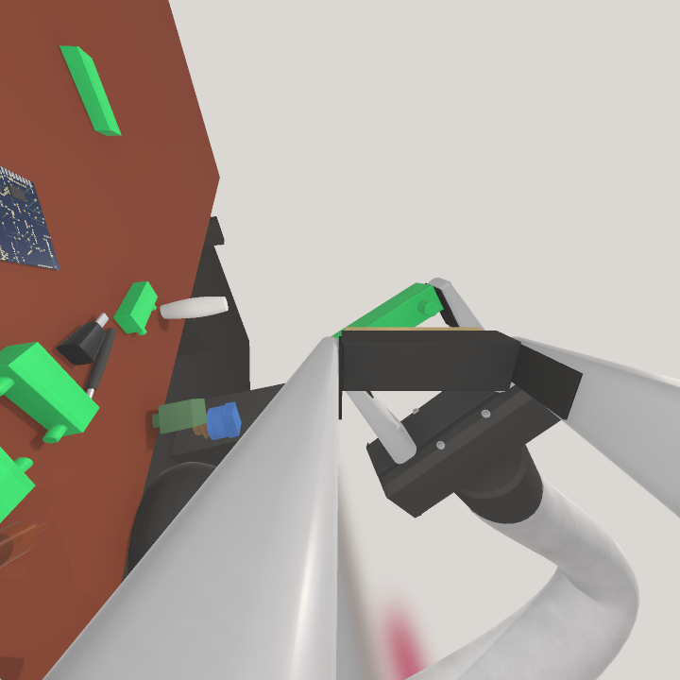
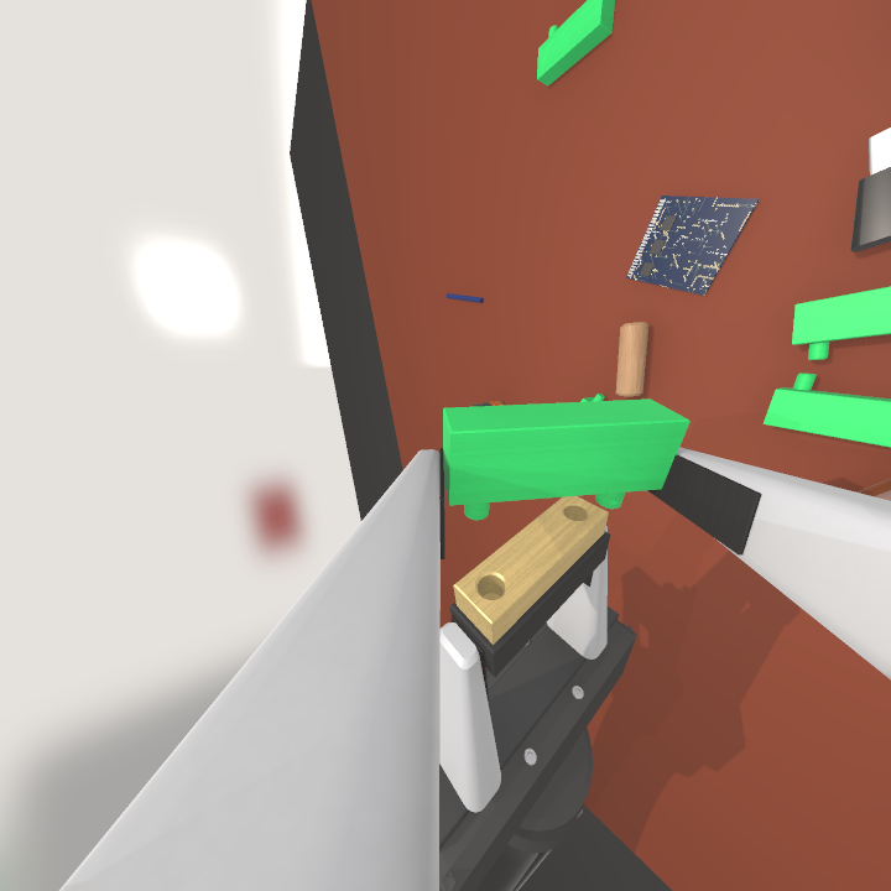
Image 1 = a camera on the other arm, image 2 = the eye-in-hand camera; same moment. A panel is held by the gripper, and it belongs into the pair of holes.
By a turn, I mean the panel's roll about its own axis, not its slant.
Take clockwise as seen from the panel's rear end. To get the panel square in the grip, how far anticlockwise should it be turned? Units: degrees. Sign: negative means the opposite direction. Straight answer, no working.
-6
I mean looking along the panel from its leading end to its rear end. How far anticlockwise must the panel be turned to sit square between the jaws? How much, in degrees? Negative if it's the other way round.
6
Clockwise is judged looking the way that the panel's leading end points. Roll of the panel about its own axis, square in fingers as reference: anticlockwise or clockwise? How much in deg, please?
6 degrees anticlockwise
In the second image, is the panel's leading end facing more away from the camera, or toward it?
away
